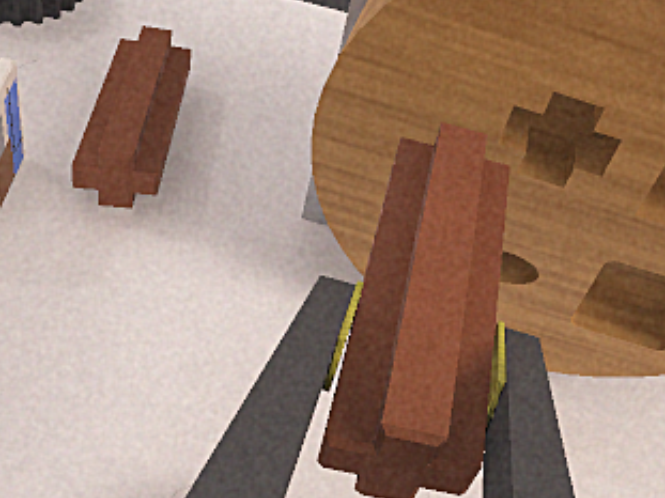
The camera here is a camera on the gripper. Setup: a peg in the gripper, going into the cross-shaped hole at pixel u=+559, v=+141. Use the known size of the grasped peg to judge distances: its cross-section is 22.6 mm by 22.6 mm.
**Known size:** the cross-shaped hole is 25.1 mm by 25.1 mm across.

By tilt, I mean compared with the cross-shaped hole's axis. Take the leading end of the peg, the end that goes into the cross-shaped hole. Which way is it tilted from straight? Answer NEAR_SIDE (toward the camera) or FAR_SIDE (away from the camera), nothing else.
NEAR_SIDE
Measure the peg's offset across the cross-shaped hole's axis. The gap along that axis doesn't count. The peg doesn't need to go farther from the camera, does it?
Yes, it does.
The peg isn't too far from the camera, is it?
No, it isn't.
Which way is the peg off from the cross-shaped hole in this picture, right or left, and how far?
Left, 22.0 mm
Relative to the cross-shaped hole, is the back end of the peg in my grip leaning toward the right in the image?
Yes
